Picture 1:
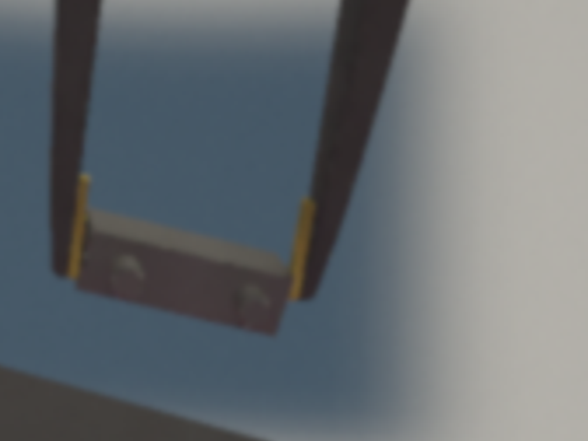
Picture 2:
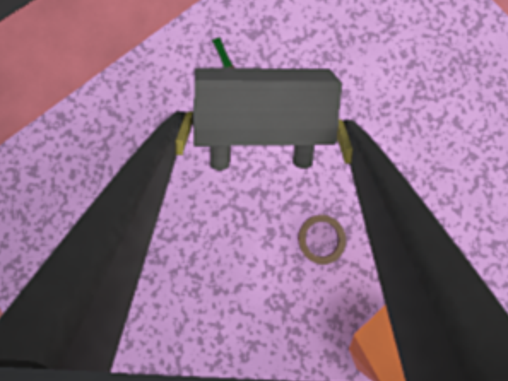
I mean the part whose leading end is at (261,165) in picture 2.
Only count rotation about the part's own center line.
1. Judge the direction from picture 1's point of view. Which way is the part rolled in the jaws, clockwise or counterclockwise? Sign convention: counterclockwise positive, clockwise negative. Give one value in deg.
-8
